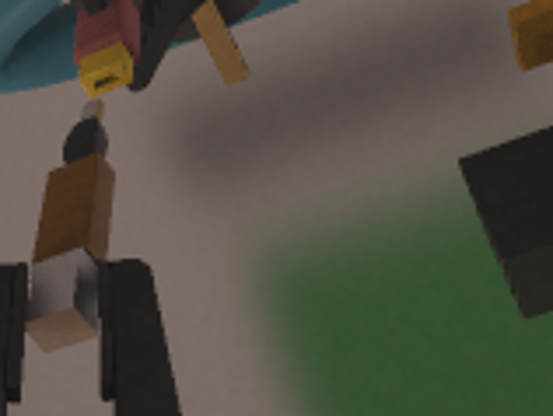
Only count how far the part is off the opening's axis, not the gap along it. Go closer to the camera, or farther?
Closer.

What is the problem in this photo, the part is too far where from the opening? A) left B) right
A

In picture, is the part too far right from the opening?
No

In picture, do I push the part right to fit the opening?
Yes

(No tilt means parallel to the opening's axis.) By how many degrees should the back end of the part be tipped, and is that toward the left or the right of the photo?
3°, toward the right.

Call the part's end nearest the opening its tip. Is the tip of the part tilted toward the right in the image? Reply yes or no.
yes

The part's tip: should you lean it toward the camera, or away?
away

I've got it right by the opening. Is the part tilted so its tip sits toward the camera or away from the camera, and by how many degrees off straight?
Tip toward the camera, 2°
